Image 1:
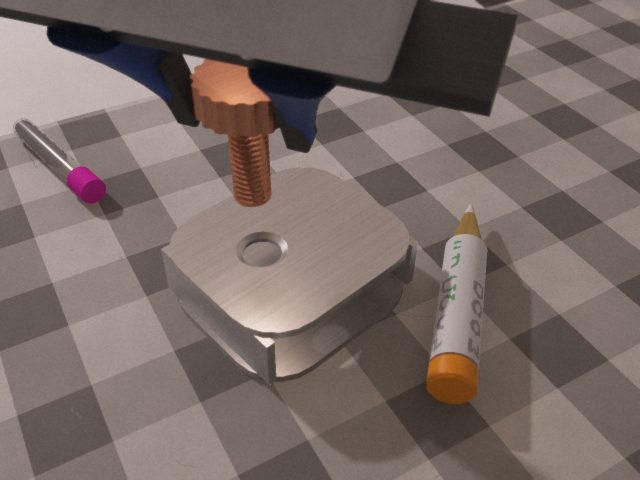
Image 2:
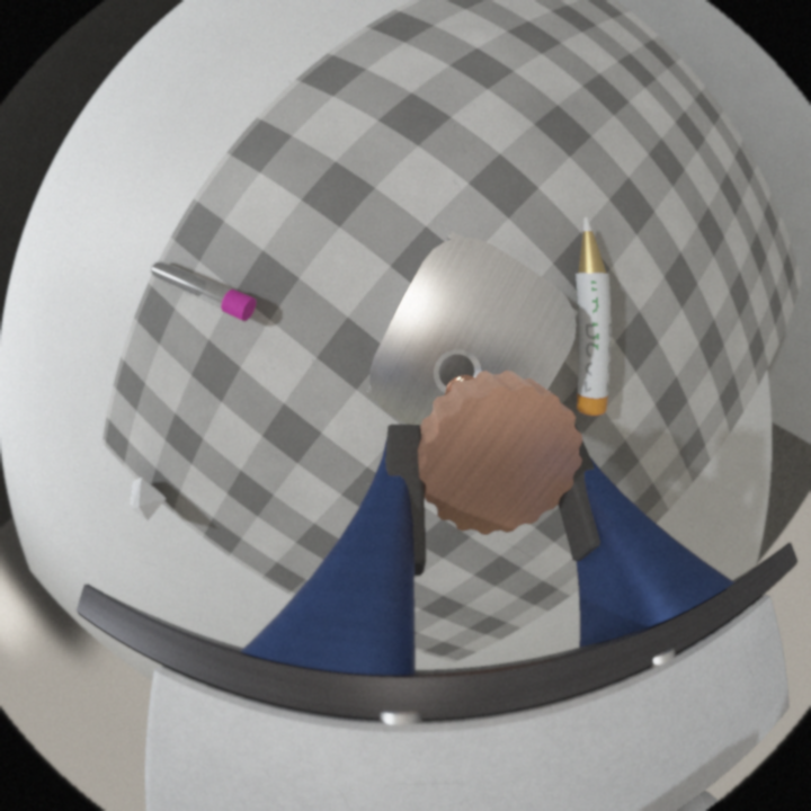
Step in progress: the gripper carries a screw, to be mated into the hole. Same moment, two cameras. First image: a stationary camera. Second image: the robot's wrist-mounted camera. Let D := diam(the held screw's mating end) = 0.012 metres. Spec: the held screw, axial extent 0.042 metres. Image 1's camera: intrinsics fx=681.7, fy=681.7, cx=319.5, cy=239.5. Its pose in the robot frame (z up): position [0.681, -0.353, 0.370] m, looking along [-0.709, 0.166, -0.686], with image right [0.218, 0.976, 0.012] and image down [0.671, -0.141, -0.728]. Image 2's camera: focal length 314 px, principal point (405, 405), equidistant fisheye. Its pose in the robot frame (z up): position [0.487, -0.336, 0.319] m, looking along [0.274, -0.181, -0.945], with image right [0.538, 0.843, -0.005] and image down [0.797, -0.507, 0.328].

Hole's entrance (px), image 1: (261, 249)
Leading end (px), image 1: (252, 195)
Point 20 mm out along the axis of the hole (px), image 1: (258, 203)
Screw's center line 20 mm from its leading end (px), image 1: (248, 142)
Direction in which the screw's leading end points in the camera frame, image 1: [-0.01, 0.73, 0.69]
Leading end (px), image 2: (464, 394)
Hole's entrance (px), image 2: (457, 373)
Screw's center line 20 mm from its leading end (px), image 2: (479, 420)
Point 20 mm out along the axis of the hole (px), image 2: (468, 388)
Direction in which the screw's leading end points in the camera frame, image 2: [0.01, -0.33, 0.94]
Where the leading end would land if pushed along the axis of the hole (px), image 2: (453, 375)
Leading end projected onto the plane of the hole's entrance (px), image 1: (256, 249)
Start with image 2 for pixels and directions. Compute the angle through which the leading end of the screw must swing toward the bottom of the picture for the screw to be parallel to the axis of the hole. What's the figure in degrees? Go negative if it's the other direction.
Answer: 0
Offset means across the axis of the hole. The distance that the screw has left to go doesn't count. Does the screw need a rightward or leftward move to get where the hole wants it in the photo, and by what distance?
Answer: Rightward, 1.6 mm
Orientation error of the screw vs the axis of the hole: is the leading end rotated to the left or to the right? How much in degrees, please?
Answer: 0 degrees
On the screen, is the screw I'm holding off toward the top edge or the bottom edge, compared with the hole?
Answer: bottom
